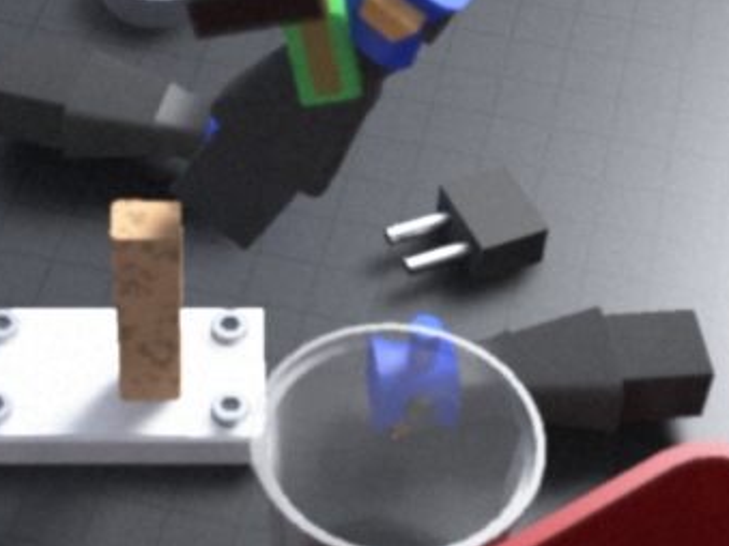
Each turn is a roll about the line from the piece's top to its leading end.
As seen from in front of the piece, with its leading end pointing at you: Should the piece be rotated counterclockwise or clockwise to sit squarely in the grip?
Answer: Clockwise
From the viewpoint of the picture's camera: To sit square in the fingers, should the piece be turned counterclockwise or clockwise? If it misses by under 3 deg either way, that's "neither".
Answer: Counterclockwise
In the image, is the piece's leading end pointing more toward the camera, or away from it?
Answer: Away
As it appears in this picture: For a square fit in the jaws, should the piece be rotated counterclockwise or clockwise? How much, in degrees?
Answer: 24 deg counterclockwise
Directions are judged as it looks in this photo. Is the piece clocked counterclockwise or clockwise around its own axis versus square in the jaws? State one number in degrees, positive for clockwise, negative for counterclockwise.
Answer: 24
